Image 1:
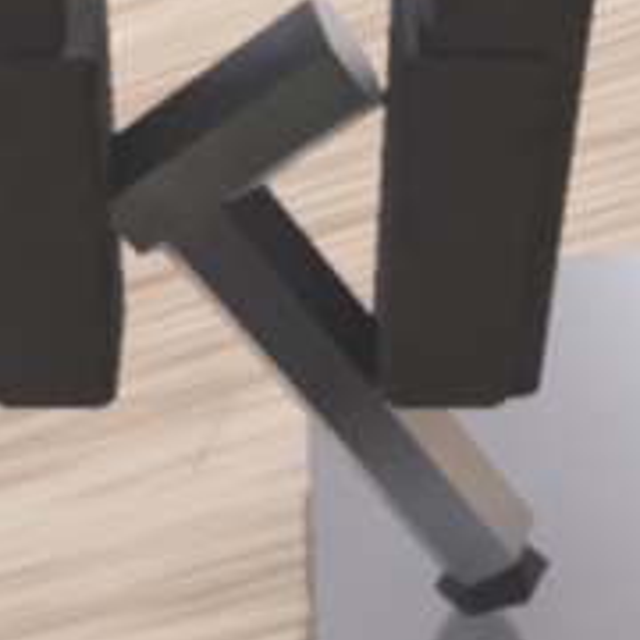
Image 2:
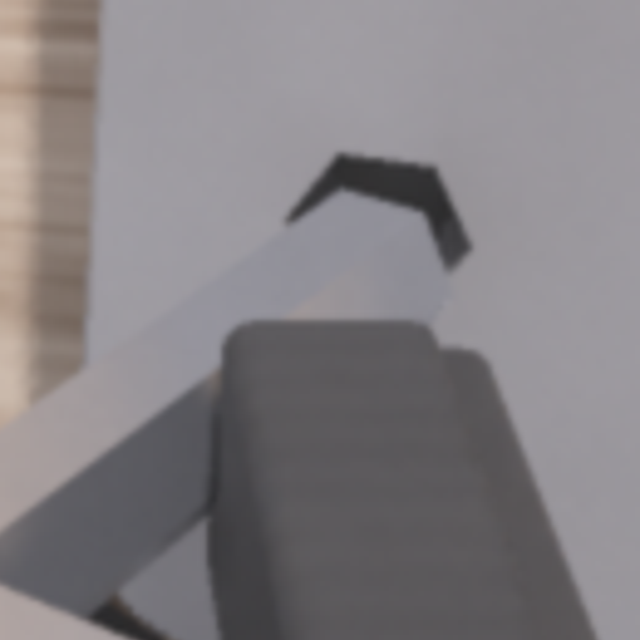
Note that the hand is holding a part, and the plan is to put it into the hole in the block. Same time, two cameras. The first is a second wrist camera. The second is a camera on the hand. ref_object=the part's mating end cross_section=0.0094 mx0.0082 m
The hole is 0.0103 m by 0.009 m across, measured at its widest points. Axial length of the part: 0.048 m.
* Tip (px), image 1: (490, 546)
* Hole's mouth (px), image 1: (491, 574)
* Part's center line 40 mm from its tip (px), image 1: (203, 206)
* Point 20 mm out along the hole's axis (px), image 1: (437, 394)
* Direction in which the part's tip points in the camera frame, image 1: [0.60, 0.63, 0.50]
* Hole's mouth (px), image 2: (377, 234)
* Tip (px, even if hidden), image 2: (378, 267)
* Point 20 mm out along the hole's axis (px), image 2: (311, 415)
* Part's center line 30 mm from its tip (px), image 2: (60, 511)
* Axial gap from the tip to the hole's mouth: 3.4 mm
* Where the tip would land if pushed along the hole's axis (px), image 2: (388, 240)
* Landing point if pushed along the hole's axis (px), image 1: (499, 575)
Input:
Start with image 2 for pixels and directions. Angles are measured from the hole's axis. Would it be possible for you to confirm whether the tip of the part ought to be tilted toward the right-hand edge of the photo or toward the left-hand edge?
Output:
It ought to be tilted toward the left-hand edge.
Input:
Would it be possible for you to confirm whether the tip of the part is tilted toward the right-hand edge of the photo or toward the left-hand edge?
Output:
It is tilted toward the right-hand edge.
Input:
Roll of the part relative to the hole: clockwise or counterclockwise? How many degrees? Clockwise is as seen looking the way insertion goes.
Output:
0°
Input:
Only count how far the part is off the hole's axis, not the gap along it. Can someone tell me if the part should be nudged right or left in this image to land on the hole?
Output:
It should be nudged left.
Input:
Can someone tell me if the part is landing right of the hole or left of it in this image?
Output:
It's landing right of it.
